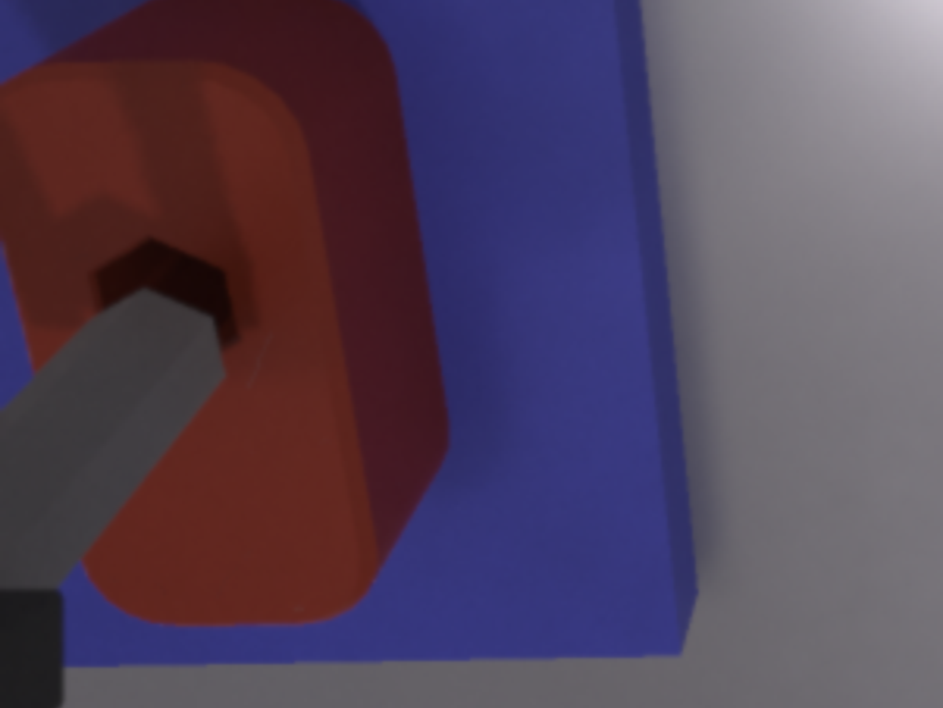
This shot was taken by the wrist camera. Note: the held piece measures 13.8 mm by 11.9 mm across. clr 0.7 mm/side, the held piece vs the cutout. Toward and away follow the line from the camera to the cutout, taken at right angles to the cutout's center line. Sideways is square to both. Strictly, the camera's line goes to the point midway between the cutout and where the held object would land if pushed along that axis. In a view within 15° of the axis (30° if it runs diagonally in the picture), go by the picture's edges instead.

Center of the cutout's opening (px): [164, 306]
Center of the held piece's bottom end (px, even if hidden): [161, 344]
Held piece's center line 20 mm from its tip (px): [37, 484]
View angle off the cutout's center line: 41°
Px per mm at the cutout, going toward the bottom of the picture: 10.0
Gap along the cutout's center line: 5 mm
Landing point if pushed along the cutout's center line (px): [186, 319]
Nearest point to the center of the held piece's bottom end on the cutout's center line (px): [138, 331]
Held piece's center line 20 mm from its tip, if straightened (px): [33, 471]
